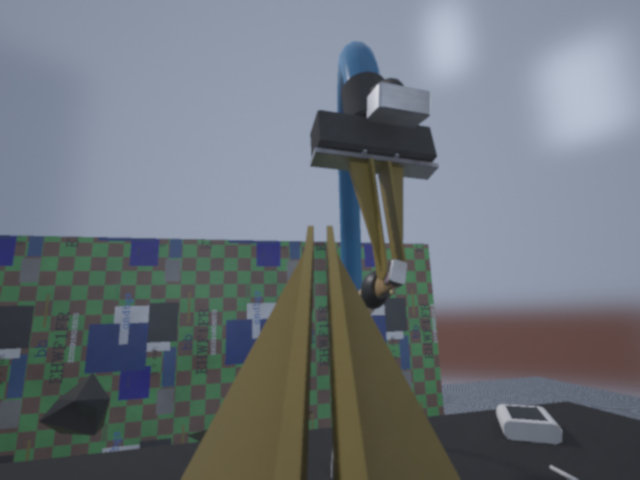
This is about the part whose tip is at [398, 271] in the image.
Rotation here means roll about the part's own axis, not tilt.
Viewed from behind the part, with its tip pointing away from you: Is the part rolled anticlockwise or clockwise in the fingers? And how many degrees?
Anticlockwise, 16°

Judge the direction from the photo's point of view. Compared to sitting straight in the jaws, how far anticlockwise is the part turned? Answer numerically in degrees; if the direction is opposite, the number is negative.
-16
